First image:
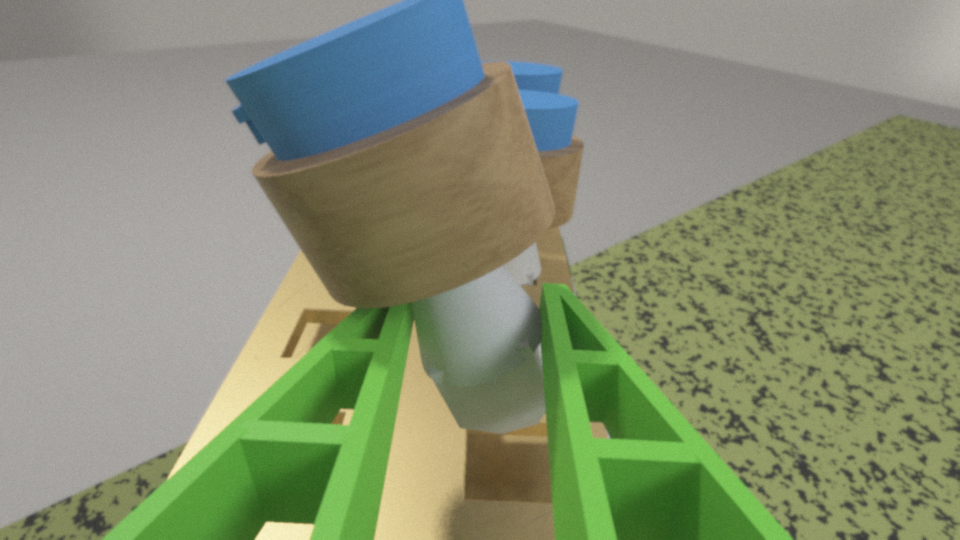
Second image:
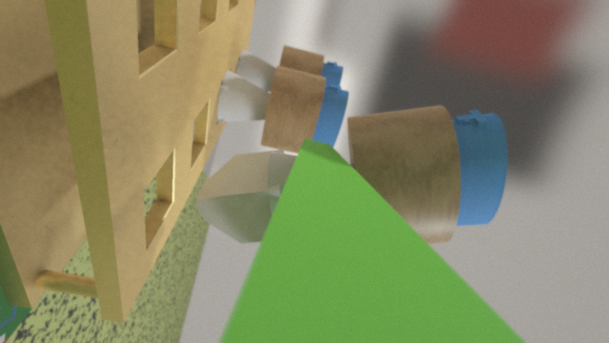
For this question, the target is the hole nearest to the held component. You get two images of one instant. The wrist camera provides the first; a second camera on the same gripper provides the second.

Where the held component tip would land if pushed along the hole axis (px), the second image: (163, 193)
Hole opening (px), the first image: (513, 457)
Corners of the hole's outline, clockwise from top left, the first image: (467, 418), (555, 421), (565, 502), (464, 498)
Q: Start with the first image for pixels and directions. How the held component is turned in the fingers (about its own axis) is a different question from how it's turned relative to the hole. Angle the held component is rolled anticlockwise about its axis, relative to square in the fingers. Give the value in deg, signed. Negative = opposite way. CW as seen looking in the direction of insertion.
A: 4
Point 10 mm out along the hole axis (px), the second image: (194, 204)
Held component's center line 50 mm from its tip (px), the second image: (363, 185)
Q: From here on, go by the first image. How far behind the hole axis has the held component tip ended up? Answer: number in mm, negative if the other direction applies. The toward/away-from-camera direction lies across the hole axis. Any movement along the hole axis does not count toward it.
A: 2.1
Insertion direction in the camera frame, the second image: [-0.97, -0.21, -0.11]
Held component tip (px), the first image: (517, 414)
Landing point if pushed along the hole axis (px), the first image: (513, 449)
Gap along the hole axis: 12.3 mm
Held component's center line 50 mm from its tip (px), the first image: (432, 232)
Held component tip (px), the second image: (203, 201)
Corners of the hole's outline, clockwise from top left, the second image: (174, 148), (173, 201), (146, 249), (144, 192)
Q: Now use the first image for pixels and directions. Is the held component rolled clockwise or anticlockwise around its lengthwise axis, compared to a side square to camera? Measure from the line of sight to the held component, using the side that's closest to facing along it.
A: Clockwise
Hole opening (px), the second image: (161, 197)
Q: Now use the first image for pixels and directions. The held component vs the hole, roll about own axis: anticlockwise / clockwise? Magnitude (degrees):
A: Anticlockwise, 3°
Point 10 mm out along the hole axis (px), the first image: (516, 428)
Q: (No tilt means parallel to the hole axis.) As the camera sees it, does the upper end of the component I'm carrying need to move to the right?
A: Yes
